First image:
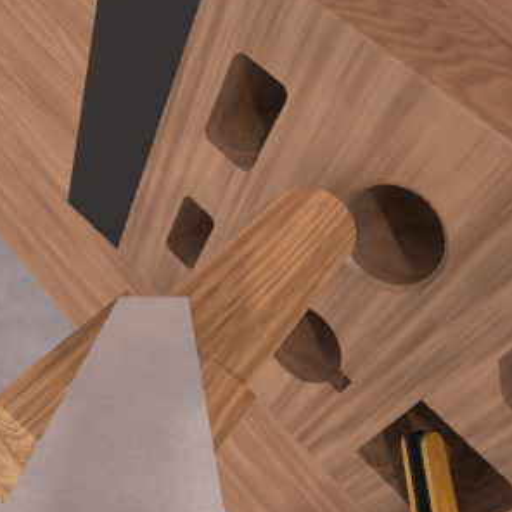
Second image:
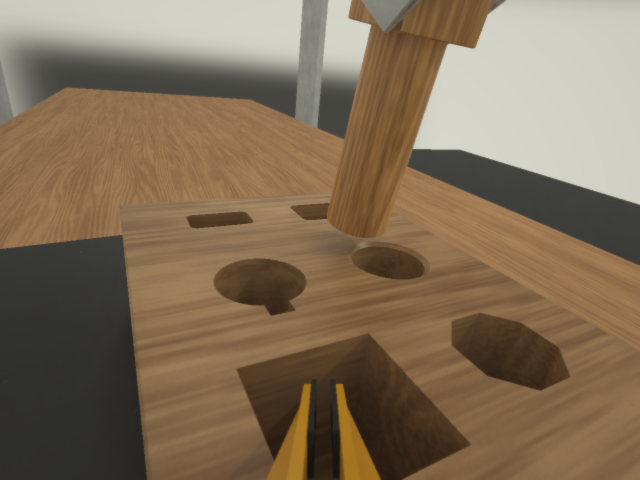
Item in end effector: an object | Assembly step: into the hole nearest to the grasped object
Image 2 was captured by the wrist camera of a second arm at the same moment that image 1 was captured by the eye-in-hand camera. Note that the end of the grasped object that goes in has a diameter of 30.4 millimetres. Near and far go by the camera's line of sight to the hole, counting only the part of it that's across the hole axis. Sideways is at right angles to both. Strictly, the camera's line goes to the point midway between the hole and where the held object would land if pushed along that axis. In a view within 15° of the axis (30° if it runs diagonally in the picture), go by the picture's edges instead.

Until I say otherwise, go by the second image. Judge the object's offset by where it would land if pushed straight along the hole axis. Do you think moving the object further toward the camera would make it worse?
No
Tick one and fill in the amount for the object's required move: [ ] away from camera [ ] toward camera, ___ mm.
Toward camera, 10.6 mm
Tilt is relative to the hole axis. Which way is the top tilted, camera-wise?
Toward the camera.
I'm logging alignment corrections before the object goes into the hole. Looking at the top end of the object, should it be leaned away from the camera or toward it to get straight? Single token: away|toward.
away
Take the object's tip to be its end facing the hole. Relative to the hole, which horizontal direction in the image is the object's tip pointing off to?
Left
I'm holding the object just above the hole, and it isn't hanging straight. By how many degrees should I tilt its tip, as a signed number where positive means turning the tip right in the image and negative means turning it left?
7°
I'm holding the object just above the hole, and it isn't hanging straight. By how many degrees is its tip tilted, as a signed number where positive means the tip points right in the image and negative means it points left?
-7°
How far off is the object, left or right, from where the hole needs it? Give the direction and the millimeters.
18.6 mm left
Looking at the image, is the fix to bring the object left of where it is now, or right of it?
The fix is to bring it right.
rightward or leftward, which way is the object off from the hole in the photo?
leftward
